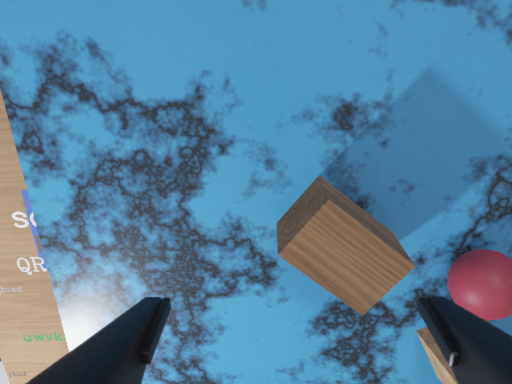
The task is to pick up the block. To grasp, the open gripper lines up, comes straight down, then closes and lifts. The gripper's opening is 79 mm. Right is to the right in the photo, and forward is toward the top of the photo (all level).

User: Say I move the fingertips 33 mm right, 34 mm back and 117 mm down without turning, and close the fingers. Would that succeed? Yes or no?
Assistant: Yes

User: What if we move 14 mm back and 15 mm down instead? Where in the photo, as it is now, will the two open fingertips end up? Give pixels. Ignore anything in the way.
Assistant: (183, 310) and (397, 310)

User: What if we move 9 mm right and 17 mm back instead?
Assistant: (201, 344) and (438, 345)
